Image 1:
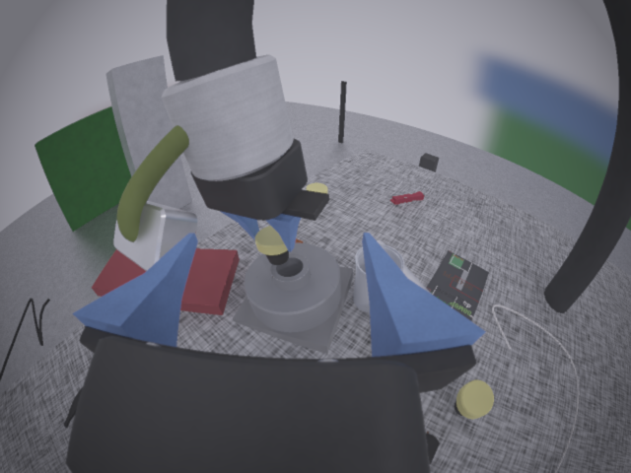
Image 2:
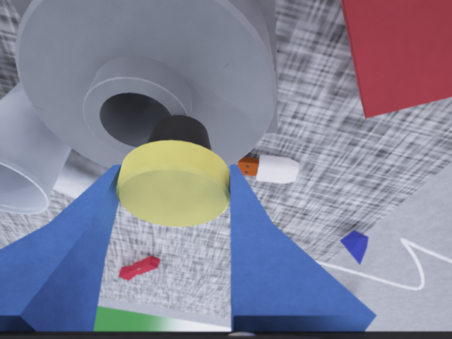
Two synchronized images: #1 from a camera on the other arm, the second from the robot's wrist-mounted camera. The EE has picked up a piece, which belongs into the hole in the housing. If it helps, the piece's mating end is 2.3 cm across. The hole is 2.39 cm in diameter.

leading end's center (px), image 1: (278, 258)
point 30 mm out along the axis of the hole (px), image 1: (283, 239)
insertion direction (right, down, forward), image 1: [0.09, 0.78, 0.61]
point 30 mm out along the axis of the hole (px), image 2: (117, 197)
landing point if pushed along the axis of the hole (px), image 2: (181, 132)
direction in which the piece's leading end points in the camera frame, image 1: [0.08, 0.81, 0.58]
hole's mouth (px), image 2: (137, 122)
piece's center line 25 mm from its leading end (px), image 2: (174, 198)
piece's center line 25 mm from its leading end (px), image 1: (273, 235)
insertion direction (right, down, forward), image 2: [0.00, -0.77, 0.64]
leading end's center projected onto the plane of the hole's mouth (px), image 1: (278, 259)
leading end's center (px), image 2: (180, 135)
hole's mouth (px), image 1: (289, 266)
